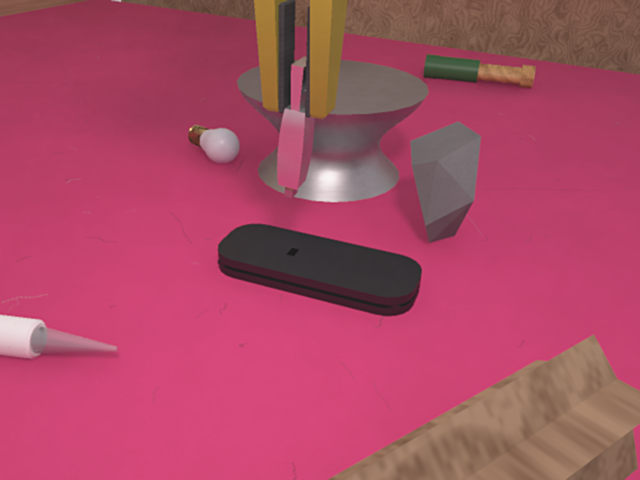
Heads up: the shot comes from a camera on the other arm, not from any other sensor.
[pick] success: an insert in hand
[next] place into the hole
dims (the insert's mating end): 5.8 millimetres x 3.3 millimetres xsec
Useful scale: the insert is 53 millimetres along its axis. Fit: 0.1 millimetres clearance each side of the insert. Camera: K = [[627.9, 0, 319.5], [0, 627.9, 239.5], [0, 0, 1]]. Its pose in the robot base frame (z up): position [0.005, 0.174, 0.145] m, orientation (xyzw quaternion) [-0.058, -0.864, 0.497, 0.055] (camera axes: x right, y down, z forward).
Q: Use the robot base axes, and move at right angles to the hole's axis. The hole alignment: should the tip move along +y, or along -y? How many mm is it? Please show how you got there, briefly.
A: Move right ≈ 1.2 mm, along [-0.99, 0.13, 0.00]
Move farther from the camera ≈ 2.1 mm, along [-0.13, -0.99, 0.00]
y: 1.2 × 0.13 + 2.1 × -0.99 = -1.9 mm
So: 1.9 mm -y
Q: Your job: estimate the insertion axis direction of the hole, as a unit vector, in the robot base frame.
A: [0.00, 0.00, -1.00]
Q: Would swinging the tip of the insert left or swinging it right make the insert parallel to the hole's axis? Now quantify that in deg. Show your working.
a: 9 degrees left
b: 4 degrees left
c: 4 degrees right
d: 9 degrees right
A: Tip at (290, 194)
50 mm back along its center line: (303, 69)
If it were straight, that would be at (292, 67)
The difference has a component of 10.3 px right
At about 2.84 px/mm, that's 10.3 / 2.84 = 3.6 mm
Its back end leans asin(3.6 / 50) = 4° that way, so its tip points left
So: c
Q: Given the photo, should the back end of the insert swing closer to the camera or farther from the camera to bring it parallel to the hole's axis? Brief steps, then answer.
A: If it were straight, the insert would be seen about 64° from end-on
It's seen about 62° from end-on
Its back end leans 64 - 62 = 2° closer to the camera, so its tip points farther from the camera
So: Farther
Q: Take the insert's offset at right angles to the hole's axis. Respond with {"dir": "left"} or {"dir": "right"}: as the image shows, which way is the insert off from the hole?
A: {"dir": "left"}
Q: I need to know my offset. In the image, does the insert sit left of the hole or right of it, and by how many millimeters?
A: Left of it, 1.2 mm
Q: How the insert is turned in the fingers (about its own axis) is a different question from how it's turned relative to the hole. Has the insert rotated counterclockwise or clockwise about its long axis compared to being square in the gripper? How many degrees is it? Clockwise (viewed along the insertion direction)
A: Can't tell exactly from this view: probably between 25 degrees clockwise and 7 degrees counterclockwise. A closer look or another angle would help.
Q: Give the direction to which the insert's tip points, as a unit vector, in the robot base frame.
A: [0.07, -0.05, -1.00]
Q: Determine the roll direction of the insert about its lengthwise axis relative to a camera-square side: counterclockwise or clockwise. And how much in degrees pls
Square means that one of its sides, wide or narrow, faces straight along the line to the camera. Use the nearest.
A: Hard to tell from this view: probably between 38 degrees clockwise and 6 degrees clockwise. I'd look again from closer, or from another side.
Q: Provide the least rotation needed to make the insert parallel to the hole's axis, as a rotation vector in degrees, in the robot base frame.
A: [3, 4, 0]
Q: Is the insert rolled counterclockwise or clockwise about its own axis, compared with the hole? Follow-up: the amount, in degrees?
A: Unclear from this view: probably between 10 degrees clockwise and 22 degrees counterclockwise. I'd look again from closer, or from another side.
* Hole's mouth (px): (292, 251)
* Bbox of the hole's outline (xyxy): [286, 247, 299, 256]
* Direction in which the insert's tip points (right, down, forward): [-0.11, 0.84, 0.53]
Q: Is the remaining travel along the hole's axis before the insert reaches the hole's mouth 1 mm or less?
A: No
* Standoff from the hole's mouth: 27.6 mm
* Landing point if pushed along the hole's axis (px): (289, 254)
